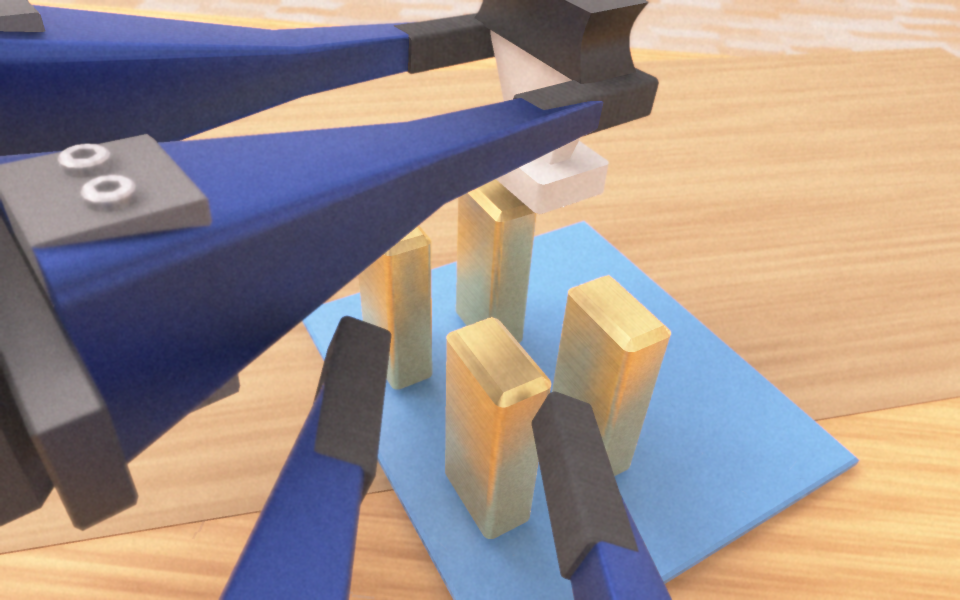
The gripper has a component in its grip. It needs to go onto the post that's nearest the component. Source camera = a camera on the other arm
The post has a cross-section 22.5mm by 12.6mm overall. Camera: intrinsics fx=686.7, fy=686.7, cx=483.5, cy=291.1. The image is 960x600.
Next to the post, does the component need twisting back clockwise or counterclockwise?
clockwise
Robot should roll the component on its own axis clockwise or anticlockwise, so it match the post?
clockwise
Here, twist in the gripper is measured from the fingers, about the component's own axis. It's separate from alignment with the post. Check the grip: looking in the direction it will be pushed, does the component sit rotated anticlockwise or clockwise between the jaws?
It sits rotated clockwise between the jaws.
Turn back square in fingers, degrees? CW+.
-8°
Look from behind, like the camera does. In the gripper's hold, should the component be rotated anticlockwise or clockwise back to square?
It should be rotated anticlockwise by 8 degrees.
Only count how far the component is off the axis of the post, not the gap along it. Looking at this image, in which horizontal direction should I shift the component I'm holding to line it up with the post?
To the left.
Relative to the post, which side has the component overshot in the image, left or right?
Right
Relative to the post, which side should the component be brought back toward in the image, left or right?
Left
